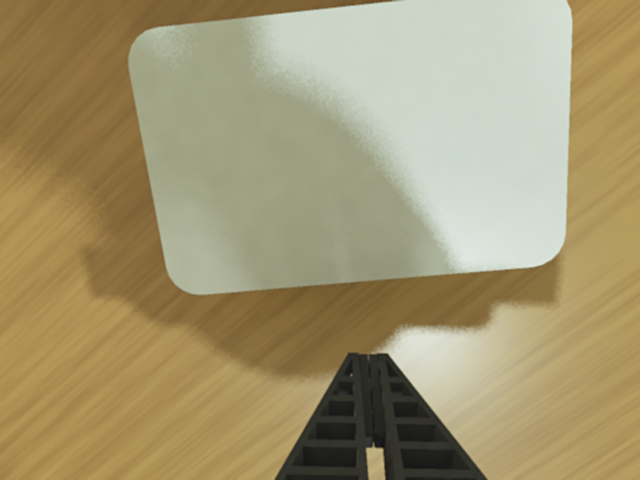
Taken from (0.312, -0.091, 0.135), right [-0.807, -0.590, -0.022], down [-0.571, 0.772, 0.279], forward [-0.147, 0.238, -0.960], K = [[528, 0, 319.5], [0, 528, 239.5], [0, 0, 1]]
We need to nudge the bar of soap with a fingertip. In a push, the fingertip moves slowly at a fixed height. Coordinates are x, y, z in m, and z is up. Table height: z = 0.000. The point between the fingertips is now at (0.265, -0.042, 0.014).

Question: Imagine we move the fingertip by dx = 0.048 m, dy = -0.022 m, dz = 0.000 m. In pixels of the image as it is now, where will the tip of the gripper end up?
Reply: (263, 179)

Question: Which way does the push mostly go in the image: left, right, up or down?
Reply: up

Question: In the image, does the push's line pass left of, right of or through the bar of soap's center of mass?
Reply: Left of it

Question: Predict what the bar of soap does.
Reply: It slides, and turns clockwise by about 25° (seen from above).
